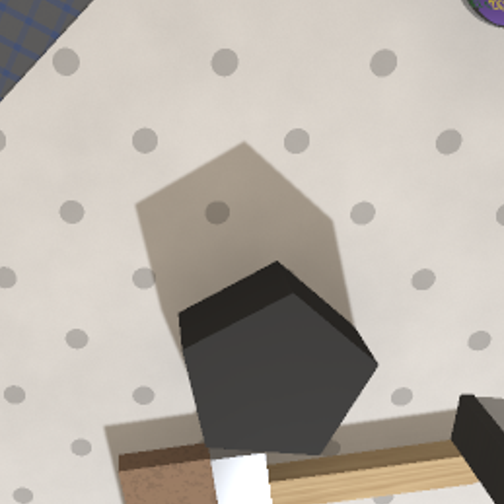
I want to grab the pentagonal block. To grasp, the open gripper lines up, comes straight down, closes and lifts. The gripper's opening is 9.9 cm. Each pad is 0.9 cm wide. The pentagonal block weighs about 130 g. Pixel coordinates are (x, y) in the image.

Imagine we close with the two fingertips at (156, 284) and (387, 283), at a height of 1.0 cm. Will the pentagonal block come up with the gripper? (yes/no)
no
